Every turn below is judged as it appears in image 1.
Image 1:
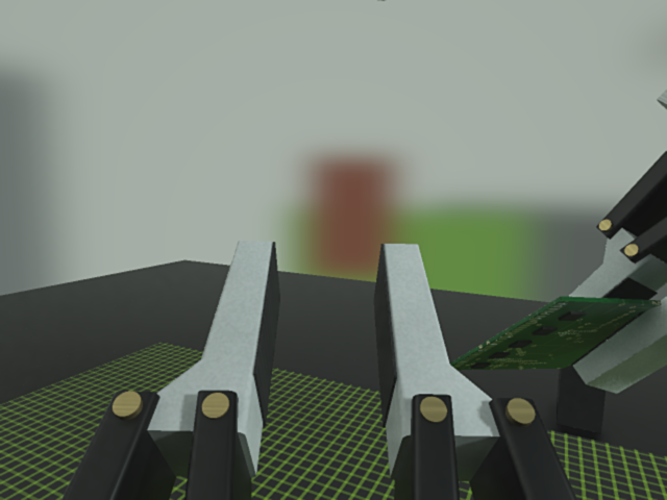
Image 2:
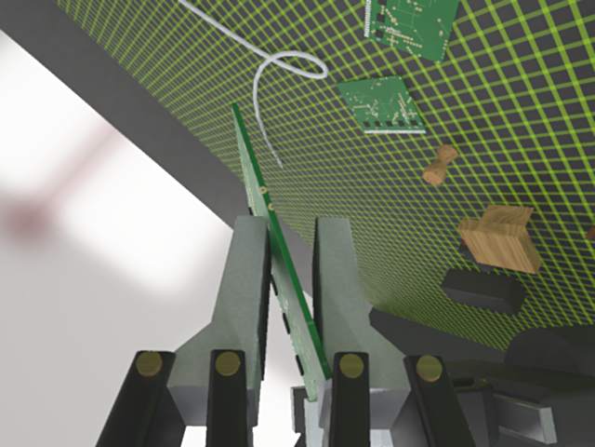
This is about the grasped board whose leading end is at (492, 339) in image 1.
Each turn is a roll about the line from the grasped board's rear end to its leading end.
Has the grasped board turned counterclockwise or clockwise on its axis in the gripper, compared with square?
clockwise

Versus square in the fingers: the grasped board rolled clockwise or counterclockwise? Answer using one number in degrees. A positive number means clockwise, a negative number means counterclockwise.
19
